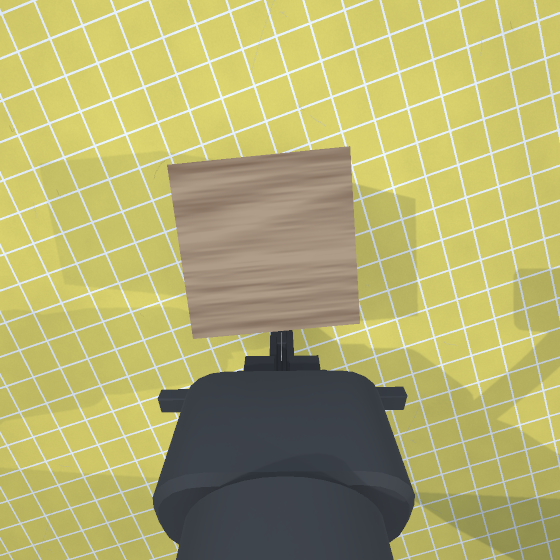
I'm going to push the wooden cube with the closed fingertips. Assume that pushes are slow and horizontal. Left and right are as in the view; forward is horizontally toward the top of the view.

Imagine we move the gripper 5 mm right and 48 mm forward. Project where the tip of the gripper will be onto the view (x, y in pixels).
(291, 249)

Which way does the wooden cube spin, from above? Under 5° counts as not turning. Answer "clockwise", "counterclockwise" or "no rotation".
counterclockwise
